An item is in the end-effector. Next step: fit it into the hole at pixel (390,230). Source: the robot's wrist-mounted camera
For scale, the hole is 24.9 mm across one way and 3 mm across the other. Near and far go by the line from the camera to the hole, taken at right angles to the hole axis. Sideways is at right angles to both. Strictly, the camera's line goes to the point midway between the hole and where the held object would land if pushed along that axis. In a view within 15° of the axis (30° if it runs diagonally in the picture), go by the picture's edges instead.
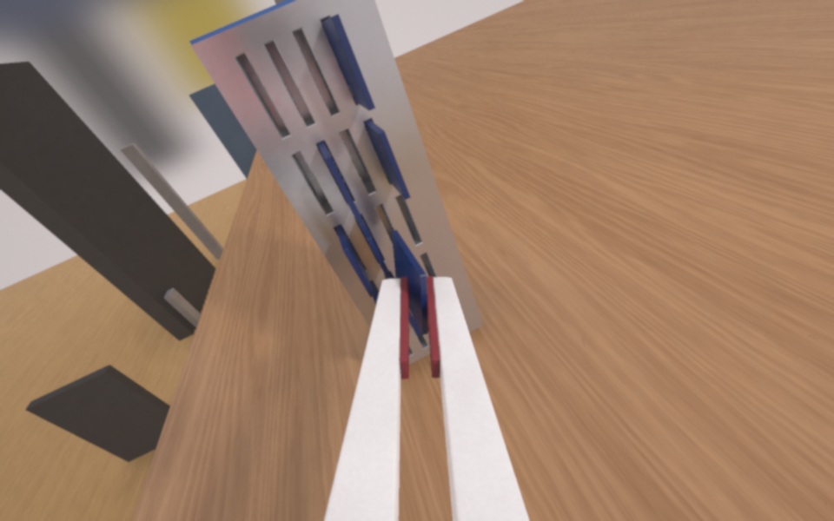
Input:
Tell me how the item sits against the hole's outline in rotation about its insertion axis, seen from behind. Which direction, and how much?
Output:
Clockwise, 17 degrees
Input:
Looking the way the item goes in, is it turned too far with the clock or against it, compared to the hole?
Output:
With it
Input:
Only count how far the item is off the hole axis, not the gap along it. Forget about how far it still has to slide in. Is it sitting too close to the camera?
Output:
No
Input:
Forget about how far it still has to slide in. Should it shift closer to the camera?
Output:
Yes
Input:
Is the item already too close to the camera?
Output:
No
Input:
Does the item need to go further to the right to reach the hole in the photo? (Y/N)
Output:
Y
